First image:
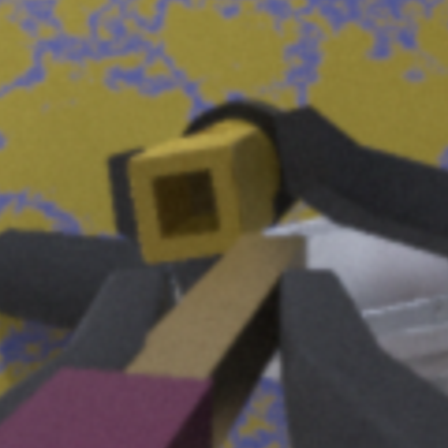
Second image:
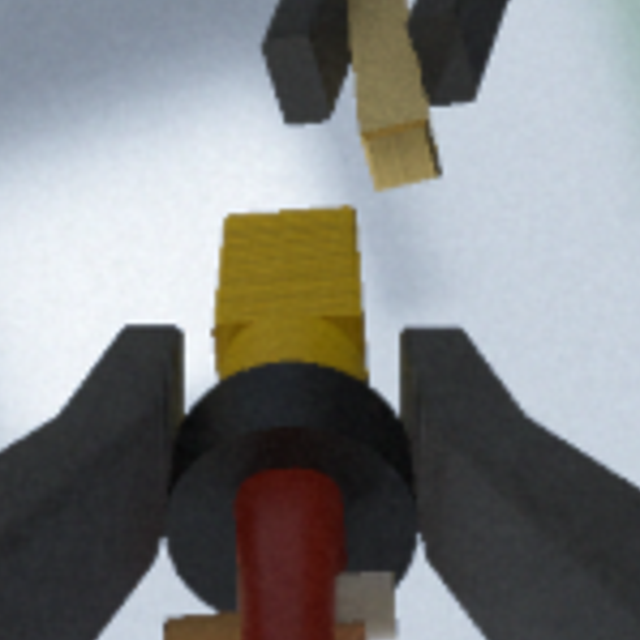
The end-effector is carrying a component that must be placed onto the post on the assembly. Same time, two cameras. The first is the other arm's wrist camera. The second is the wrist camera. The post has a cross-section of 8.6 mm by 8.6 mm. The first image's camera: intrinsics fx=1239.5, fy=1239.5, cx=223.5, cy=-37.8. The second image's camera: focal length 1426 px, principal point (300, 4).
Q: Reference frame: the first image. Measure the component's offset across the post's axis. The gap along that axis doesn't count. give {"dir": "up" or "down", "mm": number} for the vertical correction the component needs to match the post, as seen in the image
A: {"dir": "down", "mm": 6}

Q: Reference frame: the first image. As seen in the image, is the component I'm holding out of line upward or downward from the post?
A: upward

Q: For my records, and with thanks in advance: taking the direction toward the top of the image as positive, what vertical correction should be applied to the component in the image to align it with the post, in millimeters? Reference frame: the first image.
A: -6 mm

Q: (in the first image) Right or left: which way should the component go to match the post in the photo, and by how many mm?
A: Right, 15 mm

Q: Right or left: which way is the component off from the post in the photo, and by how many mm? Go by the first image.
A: Left, 15 mm

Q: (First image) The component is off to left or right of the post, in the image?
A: Left
